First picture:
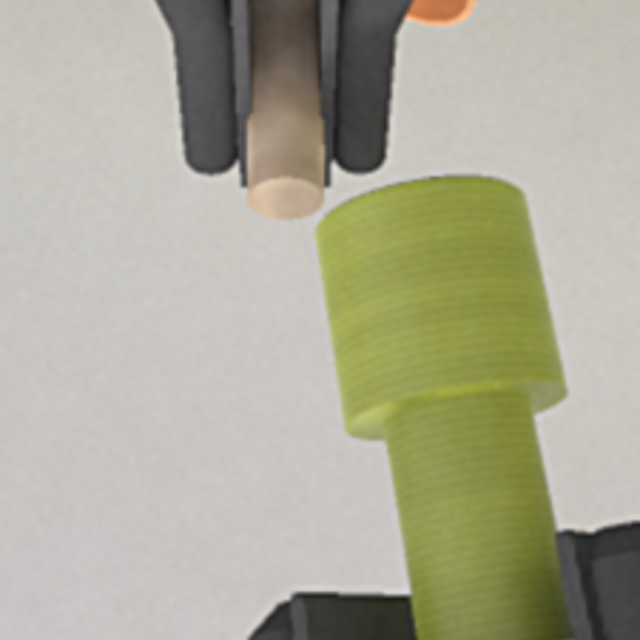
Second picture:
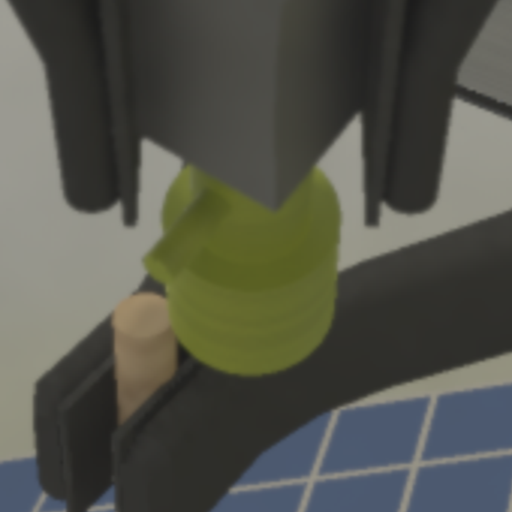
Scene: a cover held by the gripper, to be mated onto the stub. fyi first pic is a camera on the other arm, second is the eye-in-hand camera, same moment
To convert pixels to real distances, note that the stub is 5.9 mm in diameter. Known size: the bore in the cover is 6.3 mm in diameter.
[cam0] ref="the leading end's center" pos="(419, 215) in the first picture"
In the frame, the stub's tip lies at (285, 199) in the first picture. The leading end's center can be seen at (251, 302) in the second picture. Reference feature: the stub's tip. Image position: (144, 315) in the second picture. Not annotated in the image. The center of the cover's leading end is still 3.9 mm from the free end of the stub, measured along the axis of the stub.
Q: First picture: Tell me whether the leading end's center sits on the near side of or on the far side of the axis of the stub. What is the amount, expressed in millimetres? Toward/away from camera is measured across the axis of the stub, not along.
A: 3.4 mm to the near side
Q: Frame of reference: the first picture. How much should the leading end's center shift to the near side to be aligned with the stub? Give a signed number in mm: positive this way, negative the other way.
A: -3.4
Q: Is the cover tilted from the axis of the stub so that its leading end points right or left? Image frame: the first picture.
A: left
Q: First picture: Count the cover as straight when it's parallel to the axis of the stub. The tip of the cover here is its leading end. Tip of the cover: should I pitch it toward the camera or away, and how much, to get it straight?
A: Away, 12°
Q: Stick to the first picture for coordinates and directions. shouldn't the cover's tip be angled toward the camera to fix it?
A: no
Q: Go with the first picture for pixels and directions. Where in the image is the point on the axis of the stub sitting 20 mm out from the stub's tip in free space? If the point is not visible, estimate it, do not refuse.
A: (287, 448)
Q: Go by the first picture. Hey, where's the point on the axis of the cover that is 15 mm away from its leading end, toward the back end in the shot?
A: (457, 420)
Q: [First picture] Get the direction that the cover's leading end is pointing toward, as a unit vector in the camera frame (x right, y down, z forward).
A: [-0.15, -0.91, 0.39]
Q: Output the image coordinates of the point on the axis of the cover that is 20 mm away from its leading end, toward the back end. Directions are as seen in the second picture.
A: (251, 177)
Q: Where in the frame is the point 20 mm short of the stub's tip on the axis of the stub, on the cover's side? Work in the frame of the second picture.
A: (137, 152)
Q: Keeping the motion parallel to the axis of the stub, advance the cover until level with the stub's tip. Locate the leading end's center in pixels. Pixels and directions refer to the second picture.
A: (250, 332)
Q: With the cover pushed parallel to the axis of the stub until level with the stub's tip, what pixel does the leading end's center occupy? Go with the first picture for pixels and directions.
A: (416, 170)
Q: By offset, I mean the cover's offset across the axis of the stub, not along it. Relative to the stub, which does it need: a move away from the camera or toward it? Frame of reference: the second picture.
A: away
